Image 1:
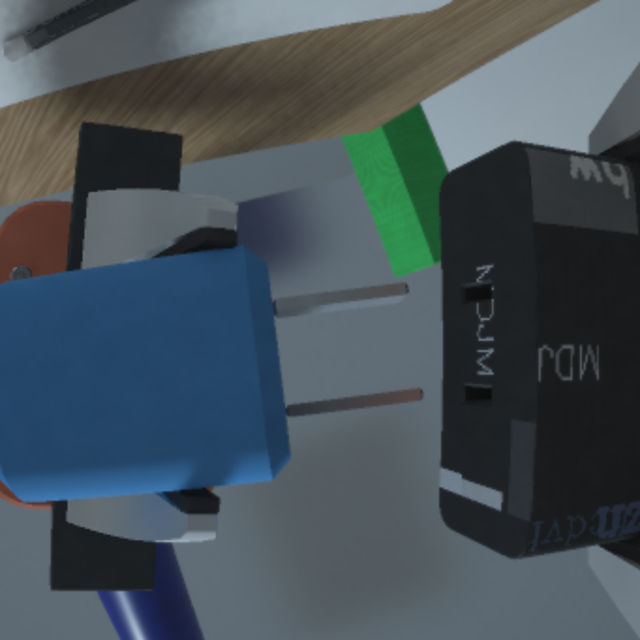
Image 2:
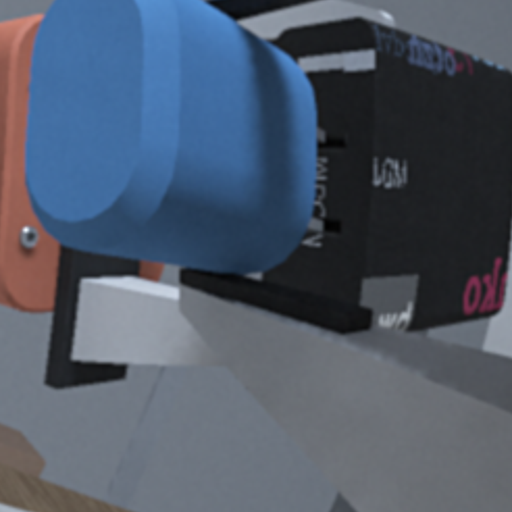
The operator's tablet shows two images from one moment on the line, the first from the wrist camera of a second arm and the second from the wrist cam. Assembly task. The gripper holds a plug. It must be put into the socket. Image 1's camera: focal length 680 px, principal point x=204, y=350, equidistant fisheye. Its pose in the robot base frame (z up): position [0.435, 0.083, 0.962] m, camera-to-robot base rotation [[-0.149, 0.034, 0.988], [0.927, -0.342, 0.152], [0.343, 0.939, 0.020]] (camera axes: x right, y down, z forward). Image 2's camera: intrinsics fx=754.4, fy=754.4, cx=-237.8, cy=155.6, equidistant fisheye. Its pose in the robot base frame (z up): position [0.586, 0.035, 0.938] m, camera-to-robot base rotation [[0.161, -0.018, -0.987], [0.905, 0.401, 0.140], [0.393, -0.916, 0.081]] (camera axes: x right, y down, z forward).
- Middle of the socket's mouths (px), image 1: x=476, y=343
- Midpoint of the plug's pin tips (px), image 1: x=412, y=343
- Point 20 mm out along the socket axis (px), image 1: x=327, y=343
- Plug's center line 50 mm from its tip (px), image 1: x=23, y=391
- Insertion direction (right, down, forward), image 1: [0.99, 0.00, 0.15]
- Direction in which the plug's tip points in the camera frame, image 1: [0.99, -0.12, -0.11]
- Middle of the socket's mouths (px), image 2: x=326, y=183
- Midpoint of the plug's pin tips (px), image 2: x=306, y=182
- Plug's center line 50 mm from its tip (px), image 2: x=100, y=102
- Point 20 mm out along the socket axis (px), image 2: x=242, y=177
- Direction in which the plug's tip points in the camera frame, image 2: [0.90, 0.18, 0.40]
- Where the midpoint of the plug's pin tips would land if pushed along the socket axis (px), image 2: x=337, y=184
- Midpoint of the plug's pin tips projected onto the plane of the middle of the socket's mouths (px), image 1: x=467, y=343

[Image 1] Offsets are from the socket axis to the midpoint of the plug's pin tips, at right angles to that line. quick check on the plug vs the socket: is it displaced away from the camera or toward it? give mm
away from the camera, 2.3 mm

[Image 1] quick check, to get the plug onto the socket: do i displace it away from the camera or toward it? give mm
toward the camera, 2.3 mm

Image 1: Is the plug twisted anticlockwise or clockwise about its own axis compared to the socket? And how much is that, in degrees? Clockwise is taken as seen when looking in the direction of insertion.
Anticlockwise, 6°

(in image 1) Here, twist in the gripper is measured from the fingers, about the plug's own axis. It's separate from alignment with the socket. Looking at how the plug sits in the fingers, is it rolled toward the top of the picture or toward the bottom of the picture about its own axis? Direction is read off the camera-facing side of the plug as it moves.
Up

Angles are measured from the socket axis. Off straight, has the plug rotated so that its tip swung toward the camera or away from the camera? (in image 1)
Toward the camera

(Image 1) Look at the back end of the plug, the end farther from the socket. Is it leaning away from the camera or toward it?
Away

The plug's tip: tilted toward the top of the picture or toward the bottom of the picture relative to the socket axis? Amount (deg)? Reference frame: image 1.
Up, 7°

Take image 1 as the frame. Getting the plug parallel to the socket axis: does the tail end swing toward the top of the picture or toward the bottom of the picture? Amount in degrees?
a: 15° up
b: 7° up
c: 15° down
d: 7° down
b

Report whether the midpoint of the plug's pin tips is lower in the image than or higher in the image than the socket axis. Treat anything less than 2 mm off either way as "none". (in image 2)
none
